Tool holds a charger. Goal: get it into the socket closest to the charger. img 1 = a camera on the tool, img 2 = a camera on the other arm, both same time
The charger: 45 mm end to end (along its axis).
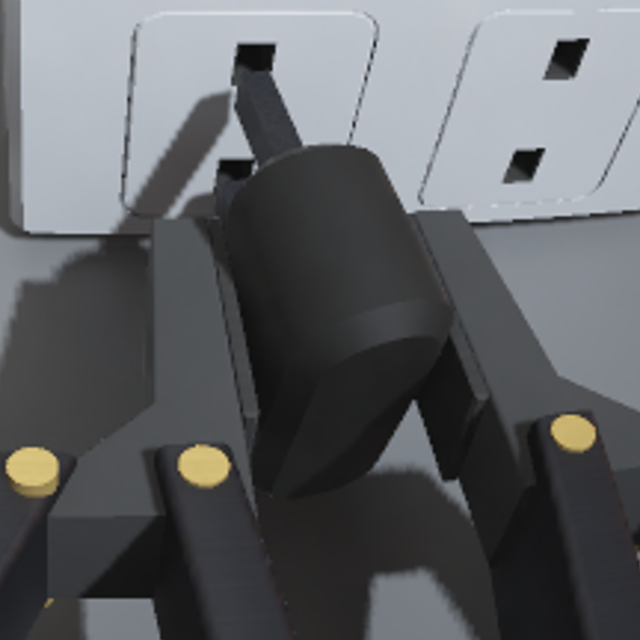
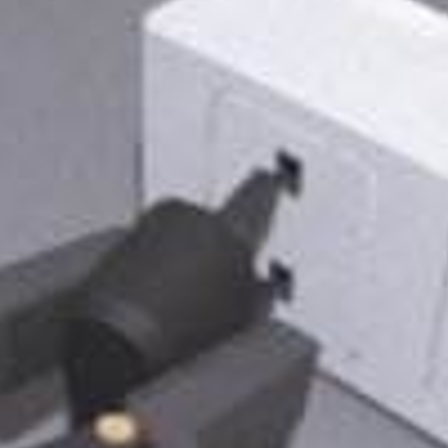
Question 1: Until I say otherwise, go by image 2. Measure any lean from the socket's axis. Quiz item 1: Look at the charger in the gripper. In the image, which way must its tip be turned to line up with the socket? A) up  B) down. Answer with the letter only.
B
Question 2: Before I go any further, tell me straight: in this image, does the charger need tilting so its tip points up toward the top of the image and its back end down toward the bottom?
No
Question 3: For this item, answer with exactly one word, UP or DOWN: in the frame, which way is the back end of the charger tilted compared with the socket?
DOWN
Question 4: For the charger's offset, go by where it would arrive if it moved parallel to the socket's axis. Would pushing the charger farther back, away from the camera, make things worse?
Yes
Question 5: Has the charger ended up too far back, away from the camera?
Yes
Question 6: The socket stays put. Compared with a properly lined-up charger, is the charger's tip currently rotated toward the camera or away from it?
The tip is rotated 4° away from the camera.
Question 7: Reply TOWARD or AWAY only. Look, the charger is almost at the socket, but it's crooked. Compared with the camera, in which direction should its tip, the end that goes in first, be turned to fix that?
TOWARD
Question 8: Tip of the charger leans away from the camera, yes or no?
Yes
